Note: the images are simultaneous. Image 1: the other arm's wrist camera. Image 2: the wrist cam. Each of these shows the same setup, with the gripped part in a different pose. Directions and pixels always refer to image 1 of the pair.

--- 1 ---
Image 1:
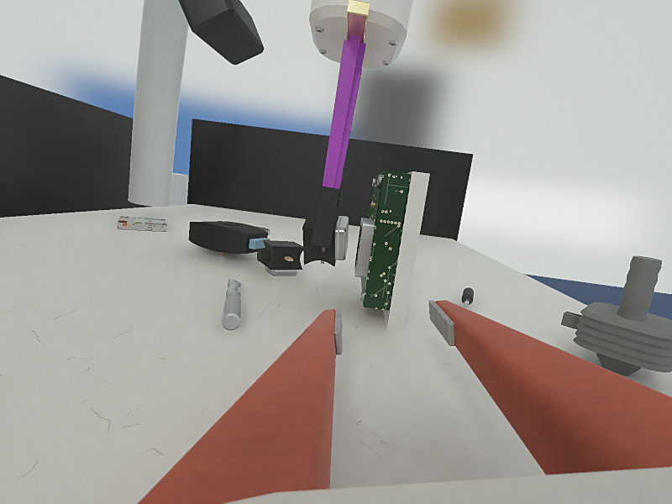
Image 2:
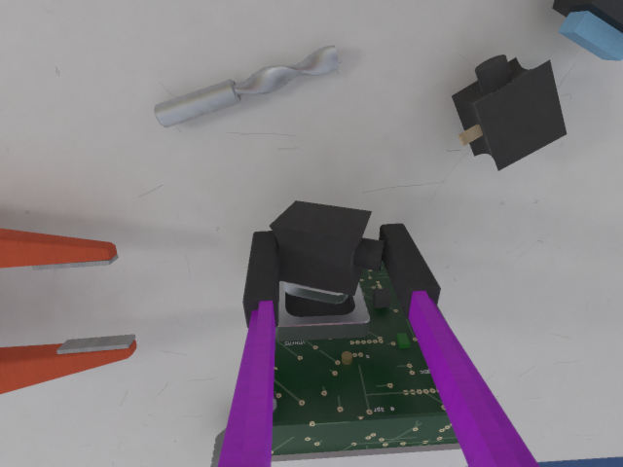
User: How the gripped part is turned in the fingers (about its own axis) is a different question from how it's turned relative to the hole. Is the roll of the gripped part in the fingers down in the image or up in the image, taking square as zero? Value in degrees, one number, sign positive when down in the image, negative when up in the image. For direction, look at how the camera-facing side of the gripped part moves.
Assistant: +19.6
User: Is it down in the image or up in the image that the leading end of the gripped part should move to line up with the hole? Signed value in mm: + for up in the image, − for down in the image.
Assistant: -3.8
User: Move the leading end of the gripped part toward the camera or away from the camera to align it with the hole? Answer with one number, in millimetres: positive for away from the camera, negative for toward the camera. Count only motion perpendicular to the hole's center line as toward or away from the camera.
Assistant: +0.5
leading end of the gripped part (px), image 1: (346, 238)
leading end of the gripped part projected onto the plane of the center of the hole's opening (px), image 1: (359, 239)
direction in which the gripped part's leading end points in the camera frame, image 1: [0.99, 0.06, -0.09]

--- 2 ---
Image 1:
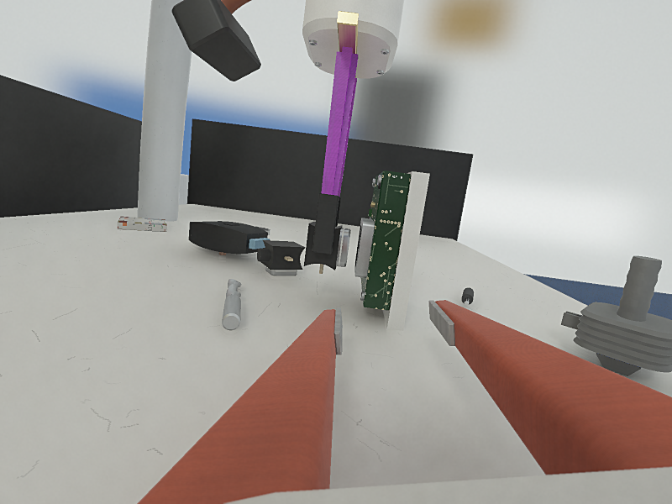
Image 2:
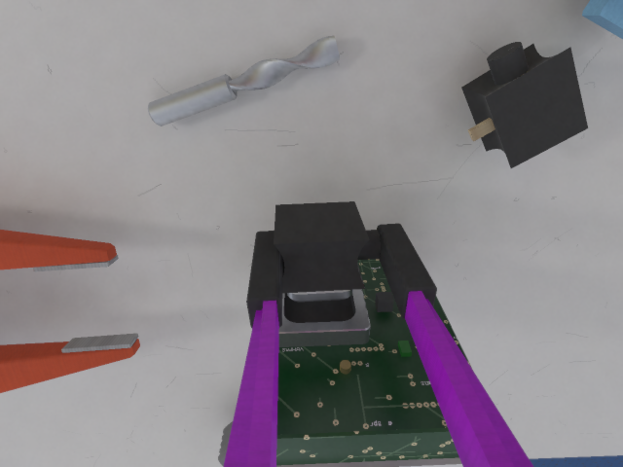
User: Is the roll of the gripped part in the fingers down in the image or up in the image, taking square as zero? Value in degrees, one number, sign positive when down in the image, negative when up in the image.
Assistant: 0.0
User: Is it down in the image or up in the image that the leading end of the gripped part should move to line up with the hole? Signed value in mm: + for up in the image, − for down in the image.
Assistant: +2.3
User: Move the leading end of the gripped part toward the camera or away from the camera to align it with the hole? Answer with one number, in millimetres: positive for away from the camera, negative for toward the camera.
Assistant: -0.5
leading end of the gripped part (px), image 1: (348, 247)
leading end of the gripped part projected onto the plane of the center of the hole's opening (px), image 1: (357, 249)
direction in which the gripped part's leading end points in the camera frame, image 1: [0.99, 0.13, -0.04]
